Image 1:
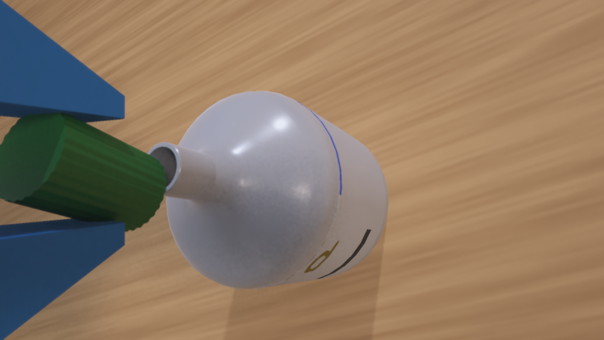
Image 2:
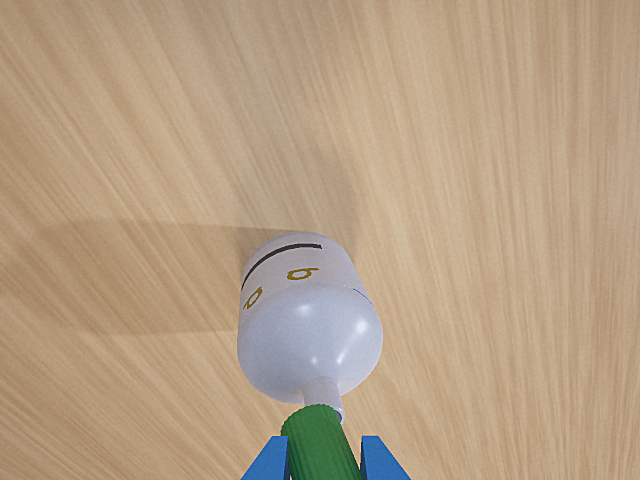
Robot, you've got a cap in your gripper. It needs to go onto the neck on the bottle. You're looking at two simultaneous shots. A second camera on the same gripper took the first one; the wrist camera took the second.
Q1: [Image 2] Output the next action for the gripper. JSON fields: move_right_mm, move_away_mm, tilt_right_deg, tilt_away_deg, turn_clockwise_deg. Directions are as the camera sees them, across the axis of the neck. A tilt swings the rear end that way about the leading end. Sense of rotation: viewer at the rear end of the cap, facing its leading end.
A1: {"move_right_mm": 5.7, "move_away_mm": 4.2, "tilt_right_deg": -9, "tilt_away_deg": -4, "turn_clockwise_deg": 0}
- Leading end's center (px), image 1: (134, 192)
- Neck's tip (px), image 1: (160, 168)
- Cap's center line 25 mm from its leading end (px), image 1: (29, 152)
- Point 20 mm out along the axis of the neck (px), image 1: (80, 150)
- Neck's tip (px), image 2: (326, 420)
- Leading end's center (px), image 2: (308, 424)
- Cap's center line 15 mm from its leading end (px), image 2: (325, 472)
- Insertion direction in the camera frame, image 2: [-0.16, -0.44, 0.89]
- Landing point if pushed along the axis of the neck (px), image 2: (307, 415)
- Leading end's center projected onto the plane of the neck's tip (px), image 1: (145, 193)
